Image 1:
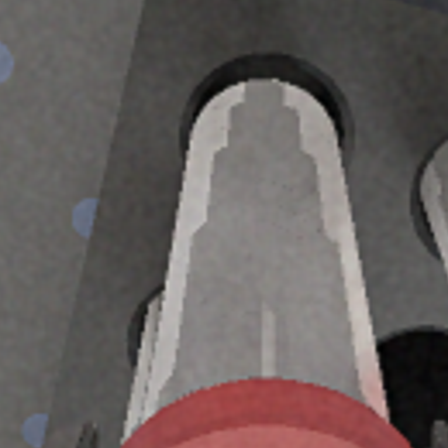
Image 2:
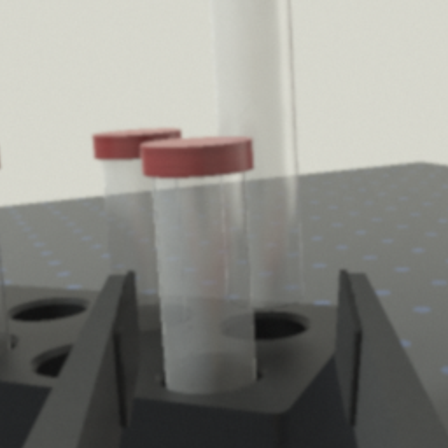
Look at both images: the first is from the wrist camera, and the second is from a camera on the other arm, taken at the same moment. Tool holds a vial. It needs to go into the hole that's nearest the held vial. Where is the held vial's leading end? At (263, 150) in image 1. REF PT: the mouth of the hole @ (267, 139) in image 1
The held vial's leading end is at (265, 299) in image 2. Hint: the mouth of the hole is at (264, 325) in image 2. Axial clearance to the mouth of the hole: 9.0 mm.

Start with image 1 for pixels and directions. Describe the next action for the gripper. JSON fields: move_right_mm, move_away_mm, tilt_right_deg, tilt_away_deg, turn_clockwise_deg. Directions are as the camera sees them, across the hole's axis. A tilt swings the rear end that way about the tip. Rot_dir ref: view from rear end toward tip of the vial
{"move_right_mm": 0.7, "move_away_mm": 0.7, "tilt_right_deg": 0, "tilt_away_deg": 0, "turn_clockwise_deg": 0}
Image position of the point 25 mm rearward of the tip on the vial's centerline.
(264, 198)
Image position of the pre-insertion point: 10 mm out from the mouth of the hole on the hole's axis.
(267, 156)
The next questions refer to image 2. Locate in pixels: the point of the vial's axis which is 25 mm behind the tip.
(261, 227)
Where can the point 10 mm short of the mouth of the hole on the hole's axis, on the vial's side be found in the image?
(263, 296)
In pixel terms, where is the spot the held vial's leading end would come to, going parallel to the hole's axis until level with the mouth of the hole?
(266, 324)
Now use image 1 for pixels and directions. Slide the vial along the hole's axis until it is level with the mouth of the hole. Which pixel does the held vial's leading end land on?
(263, 135)
